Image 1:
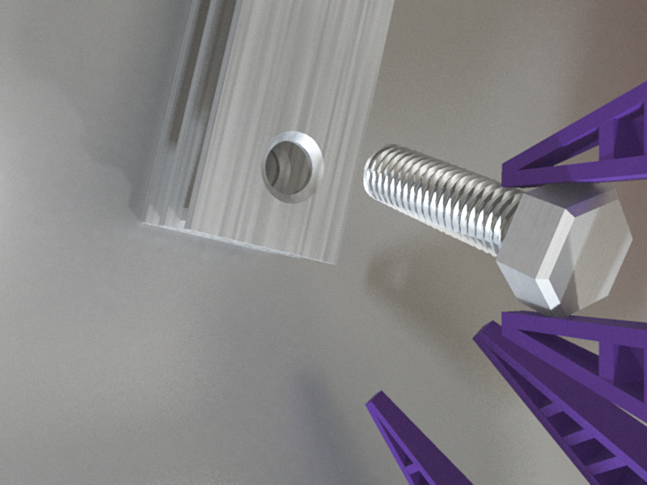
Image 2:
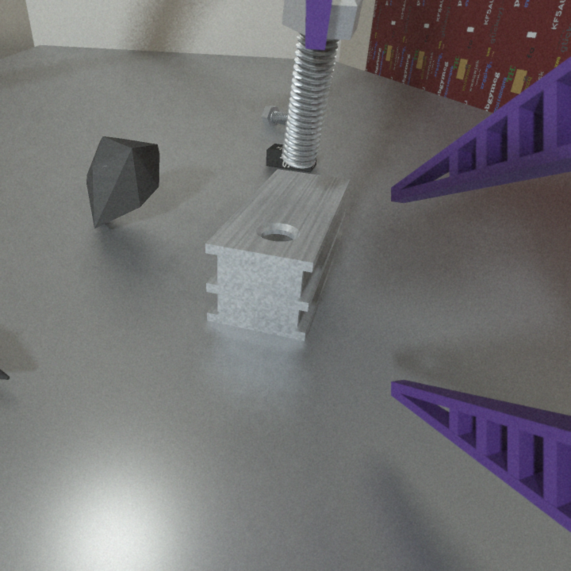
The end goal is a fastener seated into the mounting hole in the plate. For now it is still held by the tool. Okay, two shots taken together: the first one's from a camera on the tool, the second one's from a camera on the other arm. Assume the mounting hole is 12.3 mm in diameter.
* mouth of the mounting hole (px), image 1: [293, 167]
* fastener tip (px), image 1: [385, 171]
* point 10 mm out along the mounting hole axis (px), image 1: [316, 167]
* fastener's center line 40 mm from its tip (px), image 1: [541, 237]
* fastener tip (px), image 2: [298, 159]
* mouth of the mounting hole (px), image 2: [278, 231]
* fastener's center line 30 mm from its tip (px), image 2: [313, 67]
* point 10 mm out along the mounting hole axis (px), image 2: [279, 206]
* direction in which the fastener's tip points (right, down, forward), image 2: [-0.12, 0.68, 0.72]
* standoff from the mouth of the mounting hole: 27 mm
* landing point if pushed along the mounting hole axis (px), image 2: [292, 233]
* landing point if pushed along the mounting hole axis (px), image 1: [313, 172]
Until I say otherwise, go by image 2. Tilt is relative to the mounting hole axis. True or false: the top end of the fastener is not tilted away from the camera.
True
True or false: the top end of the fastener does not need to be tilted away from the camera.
False
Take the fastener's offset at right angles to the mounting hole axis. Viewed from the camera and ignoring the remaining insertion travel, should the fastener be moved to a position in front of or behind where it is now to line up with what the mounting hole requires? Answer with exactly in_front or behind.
behind
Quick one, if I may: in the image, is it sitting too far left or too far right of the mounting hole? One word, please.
right
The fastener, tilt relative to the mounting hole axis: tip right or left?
left
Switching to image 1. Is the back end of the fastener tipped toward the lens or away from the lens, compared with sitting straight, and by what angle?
Away from the lens, 3°
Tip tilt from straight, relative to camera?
3° toward the camera.
